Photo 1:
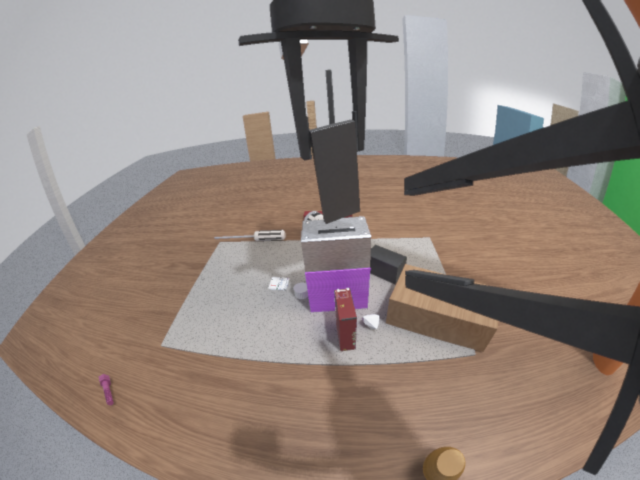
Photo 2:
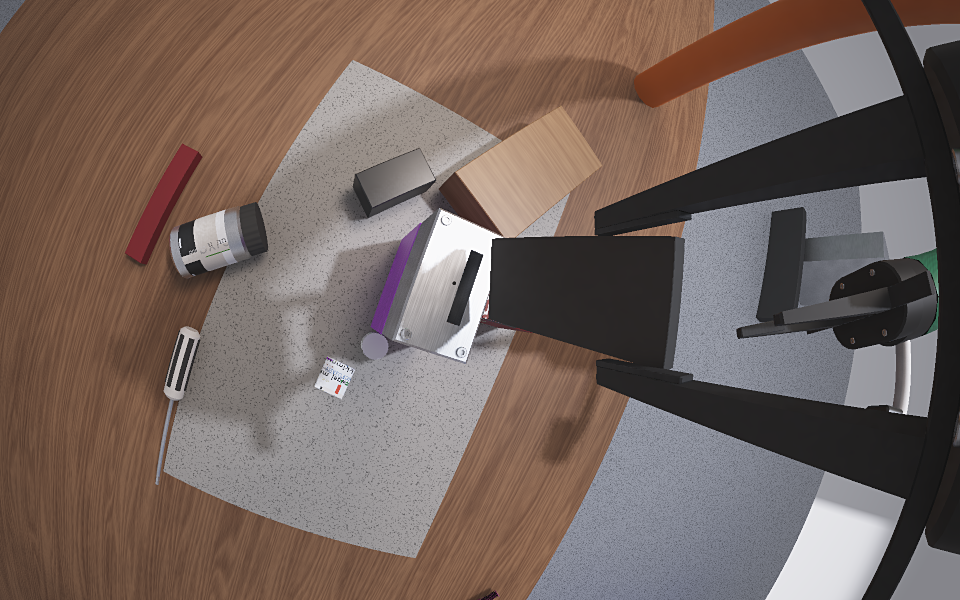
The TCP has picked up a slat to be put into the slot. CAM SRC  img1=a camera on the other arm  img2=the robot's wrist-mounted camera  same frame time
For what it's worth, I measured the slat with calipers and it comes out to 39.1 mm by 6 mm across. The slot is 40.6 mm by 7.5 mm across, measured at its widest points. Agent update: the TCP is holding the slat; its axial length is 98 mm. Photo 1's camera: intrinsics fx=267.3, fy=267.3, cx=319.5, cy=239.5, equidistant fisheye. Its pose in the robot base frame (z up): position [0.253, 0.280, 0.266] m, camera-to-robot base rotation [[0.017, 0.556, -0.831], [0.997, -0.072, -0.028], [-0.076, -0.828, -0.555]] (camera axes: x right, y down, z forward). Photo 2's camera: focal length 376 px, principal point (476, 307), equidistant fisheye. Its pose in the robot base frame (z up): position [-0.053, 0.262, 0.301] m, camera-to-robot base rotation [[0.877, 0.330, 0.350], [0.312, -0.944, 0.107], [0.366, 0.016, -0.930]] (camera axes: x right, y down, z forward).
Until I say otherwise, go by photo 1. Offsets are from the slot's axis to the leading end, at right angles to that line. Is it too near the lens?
Yes

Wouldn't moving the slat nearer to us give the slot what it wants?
No

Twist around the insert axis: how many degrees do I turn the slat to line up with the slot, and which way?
20°, clockwise

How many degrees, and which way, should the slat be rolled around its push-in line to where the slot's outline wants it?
20° clockwise.

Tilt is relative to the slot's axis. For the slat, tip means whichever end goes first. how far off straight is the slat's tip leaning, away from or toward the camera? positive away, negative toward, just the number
+11°

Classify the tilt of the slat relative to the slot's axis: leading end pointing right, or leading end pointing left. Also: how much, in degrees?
right, 3°

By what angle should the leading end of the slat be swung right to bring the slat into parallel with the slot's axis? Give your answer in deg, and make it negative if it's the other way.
-3
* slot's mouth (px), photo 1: (336, 230)
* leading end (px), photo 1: (342, 216)
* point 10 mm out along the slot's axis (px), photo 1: (336, 222)
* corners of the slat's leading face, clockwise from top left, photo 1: (323, 221), (357, 208), (360, 211), (325, 224)
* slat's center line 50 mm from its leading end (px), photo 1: (337, 174)
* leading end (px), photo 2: (494, 279)
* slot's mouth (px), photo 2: (465, 287)
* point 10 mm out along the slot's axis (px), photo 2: (472, 286)
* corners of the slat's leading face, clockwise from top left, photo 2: (491, 238), (501, 239), (498, 318), (487, 319)
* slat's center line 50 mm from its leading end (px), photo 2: (566, 288)
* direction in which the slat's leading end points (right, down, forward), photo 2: [-0.50, -0.13, 0.86]
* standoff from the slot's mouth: 20.5 mm
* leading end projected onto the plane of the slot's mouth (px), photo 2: (479, 281)
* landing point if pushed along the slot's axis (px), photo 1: (342, 233)

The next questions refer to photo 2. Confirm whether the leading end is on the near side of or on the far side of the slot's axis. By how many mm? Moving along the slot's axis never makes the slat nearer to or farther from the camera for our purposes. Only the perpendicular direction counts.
far side, 8.2 mm
